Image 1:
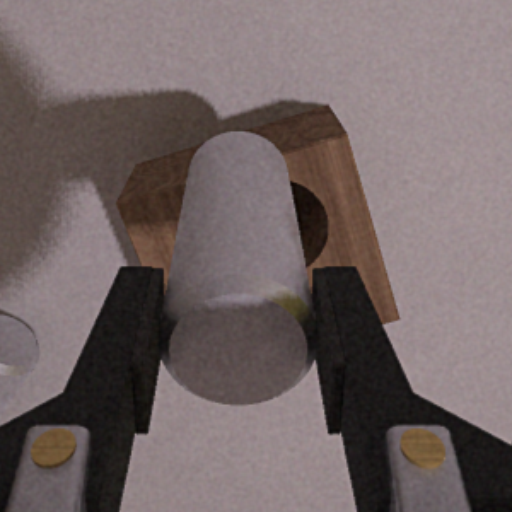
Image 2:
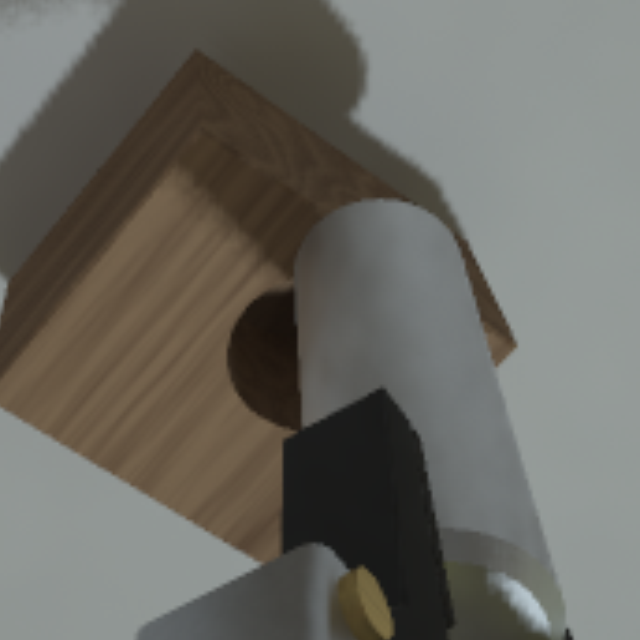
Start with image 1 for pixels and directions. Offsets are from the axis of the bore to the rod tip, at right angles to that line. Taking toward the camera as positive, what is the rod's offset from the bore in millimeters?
17.3 mm

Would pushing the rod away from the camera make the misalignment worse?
No

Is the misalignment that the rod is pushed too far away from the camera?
No

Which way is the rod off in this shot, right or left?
It's off to the left.

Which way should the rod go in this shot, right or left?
It should go right.

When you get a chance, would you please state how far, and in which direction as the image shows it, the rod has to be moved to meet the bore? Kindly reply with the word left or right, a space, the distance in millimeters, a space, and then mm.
right 8.4 mm

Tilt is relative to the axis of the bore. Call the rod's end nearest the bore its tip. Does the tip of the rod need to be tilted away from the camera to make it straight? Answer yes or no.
yes

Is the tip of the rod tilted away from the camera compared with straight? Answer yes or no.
no
